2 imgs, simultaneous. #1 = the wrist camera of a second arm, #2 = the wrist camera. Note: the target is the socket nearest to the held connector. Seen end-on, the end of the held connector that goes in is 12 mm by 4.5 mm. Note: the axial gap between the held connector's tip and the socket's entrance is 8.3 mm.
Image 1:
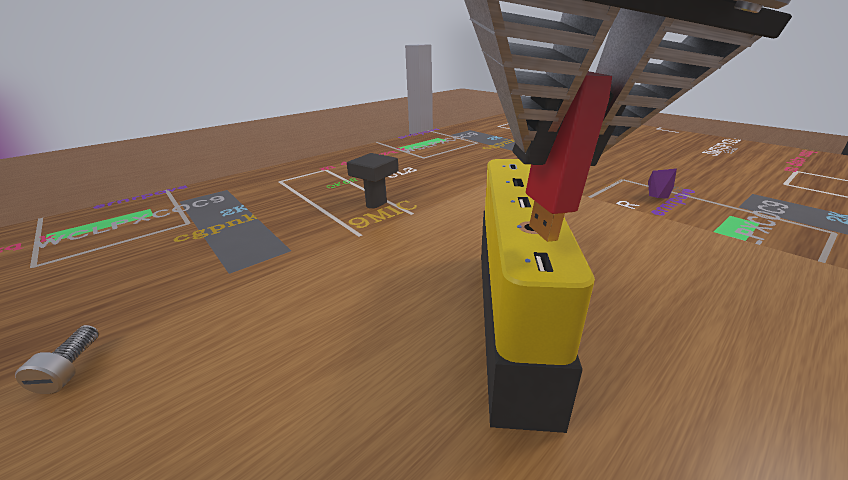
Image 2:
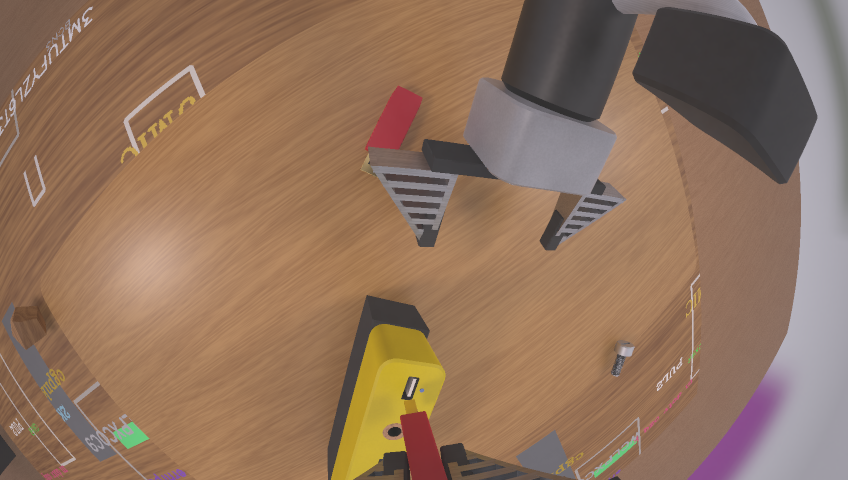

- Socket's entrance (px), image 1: [543, 261]
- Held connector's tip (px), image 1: [542, 233]
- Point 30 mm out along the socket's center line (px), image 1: [555, 181]
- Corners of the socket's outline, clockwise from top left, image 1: [533, 252], [547, 252], [554, 271], [538, 271]
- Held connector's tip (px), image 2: [410, 410]
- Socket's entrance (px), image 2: [410, 388]
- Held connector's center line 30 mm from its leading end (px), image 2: [423, 460]
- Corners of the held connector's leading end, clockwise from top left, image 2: [403, 400], [414, 398], [417, 420], [407, 421]
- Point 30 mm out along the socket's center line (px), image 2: [428, 435]
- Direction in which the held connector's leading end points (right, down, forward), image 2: [-0.17, -0.14, 0.98]
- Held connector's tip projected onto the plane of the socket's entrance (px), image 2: [406, 399]
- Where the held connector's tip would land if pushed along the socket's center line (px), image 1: [540, 253]
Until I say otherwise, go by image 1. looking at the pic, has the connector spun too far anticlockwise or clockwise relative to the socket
anticlockwise
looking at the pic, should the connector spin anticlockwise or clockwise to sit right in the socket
clockwise
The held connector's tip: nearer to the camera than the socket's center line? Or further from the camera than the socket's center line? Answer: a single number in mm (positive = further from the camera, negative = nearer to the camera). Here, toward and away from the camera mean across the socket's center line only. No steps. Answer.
6
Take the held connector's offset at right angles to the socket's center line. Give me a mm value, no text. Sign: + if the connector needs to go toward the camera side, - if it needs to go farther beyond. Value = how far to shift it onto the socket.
6
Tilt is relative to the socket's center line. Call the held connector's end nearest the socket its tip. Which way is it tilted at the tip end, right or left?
left
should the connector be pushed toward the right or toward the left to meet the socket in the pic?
toward the right
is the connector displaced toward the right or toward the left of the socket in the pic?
toward the left
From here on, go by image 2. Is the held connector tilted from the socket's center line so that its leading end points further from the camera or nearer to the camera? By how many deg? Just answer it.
Further, 3°
